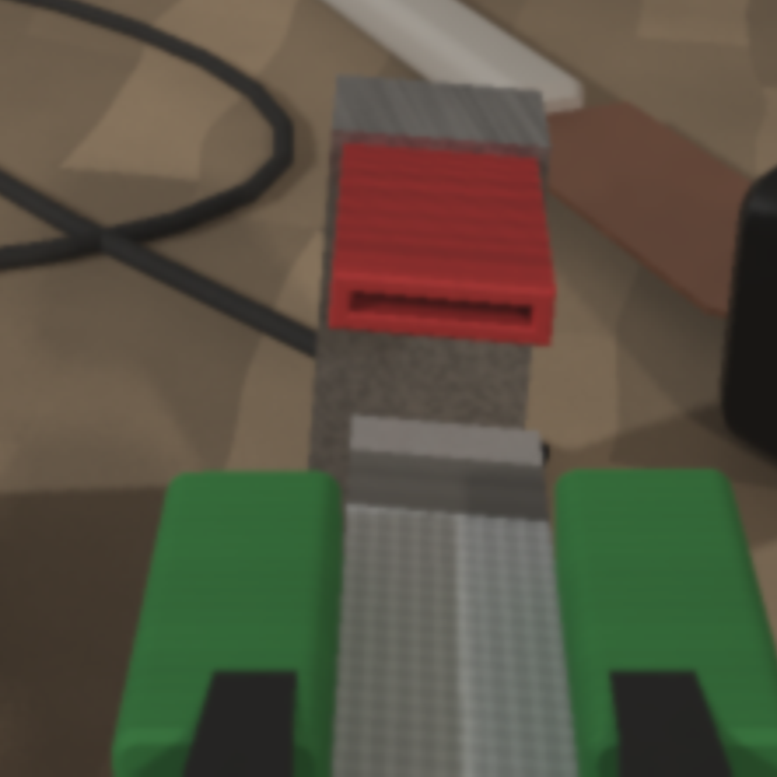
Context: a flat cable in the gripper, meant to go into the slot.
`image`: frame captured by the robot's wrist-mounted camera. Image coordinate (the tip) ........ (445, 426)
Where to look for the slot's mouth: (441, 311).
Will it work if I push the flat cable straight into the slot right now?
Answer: Yes. It's lined up and straight, so slide it straight in.

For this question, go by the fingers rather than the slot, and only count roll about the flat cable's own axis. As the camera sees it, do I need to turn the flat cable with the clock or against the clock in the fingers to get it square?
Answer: against

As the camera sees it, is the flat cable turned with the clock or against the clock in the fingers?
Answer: with
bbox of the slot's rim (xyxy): [349, 294, 534, 329]
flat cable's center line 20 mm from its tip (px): (451, 621)
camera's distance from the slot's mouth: 15.2 cm
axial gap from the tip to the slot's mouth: 15.4 mm
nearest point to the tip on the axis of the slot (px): (445, 426)
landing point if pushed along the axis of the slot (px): (441, 311)
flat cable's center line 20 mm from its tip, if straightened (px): (451, 622)
